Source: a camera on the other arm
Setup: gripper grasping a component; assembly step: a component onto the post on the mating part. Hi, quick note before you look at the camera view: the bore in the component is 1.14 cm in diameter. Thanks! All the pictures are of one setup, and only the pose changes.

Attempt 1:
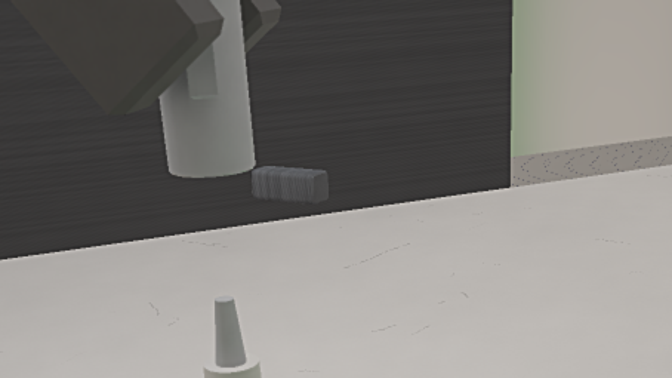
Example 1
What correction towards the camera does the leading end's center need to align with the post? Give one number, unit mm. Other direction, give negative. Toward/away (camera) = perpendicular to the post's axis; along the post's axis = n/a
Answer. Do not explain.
0
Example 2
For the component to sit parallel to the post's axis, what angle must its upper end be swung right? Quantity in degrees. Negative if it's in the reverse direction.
0
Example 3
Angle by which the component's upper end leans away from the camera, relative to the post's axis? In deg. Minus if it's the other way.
0
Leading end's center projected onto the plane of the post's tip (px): [226, 298]

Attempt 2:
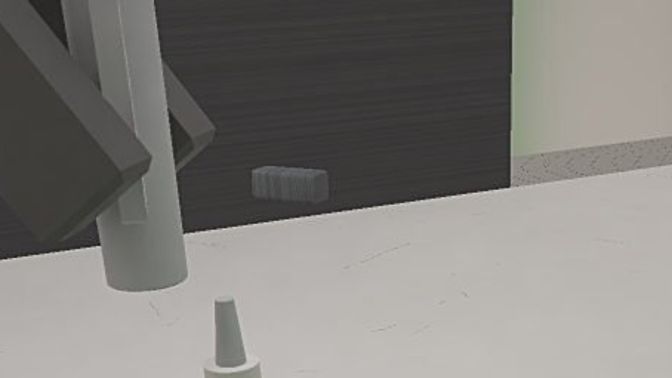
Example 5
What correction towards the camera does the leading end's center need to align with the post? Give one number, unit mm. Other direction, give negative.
+6
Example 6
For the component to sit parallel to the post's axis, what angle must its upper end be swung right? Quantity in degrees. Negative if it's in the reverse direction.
0
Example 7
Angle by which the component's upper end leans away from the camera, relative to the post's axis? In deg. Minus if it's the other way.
0
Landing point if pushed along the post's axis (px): [150, 294]

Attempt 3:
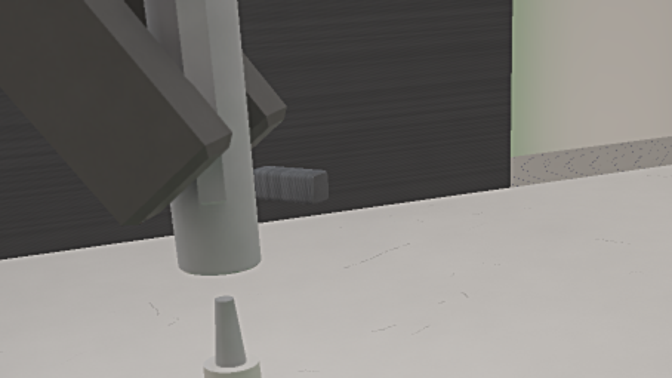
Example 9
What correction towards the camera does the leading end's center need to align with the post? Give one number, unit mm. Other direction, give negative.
0
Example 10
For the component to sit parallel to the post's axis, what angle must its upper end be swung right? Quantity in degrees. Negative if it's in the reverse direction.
0
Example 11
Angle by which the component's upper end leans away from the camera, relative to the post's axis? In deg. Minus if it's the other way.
0
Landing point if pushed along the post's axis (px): [224, 298]

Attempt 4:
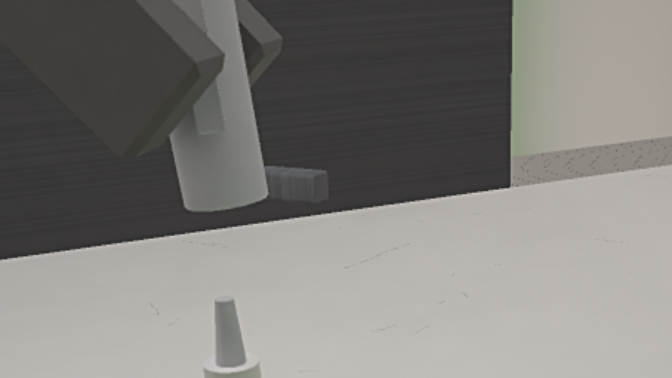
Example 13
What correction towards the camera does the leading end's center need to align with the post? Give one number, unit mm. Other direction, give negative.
0
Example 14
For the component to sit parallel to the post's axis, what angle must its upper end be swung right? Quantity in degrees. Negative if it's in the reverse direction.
+5
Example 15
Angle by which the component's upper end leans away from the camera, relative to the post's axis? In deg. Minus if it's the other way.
+2
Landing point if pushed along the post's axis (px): [237, 296]

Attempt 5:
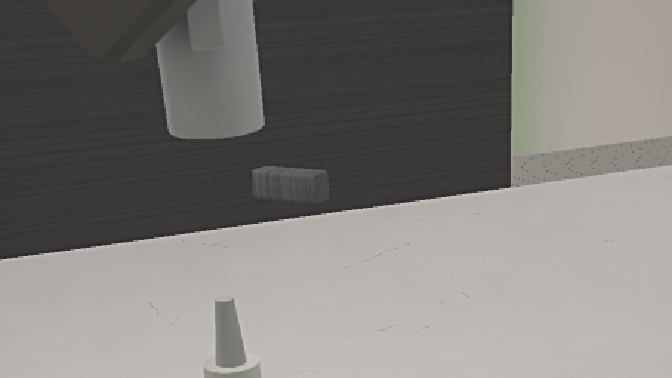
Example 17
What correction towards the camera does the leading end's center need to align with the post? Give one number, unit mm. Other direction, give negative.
-14
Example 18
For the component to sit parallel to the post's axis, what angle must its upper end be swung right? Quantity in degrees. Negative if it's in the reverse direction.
+1
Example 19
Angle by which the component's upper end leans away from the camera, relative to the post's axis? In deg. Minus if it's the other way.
-3
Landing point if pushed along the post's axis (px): [238, 324]

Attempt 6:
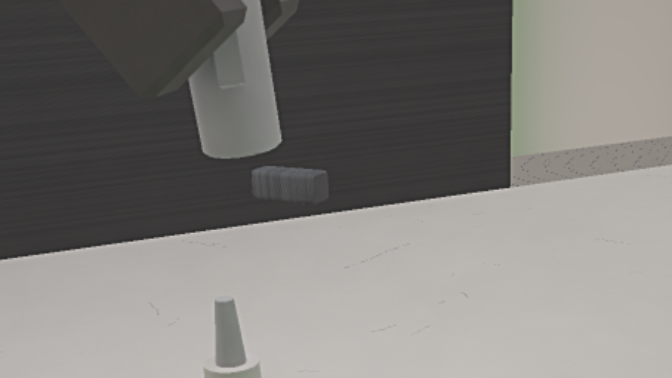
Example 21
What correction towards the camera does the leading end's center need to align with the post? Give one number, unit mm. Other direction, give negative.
+14
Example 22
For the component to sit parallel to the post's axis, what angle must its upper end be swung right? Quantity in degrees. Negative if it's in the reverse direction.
+5
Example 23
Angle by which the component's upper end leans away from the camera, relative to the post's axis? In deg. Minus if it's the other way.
-6
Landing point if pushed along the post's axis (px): [254, 272]

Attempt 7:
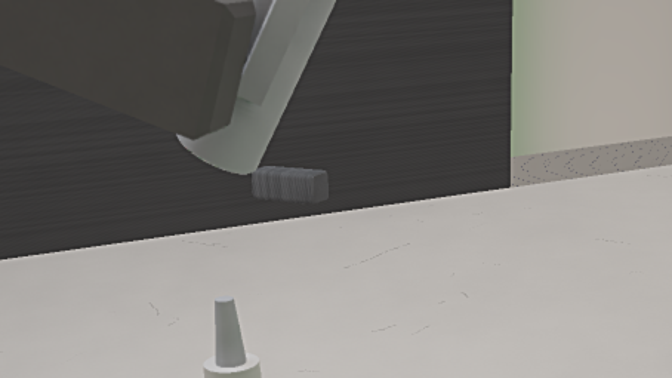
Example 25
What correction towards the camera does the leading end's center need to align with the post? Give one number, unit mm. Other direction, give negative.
-1
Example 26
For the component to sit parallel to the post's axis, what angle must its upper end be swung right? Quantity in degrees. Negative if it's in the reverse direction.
-28
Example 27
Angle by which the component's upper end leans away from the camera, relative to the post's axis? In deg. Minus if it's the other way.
-14
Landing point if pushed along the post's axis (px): [232, 299]

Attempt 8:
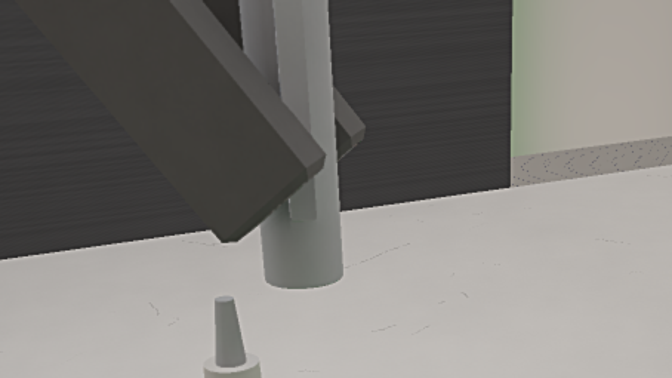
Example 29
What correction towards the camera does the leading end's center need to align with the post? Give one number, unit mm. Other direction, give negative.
+5
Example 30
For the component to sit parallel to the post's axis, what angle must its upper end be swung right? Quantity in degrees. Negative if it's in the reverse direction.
0
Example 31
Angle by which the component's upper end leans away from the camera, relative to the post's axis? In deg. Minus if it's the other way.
0
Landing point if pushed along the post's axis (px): [304, 284]
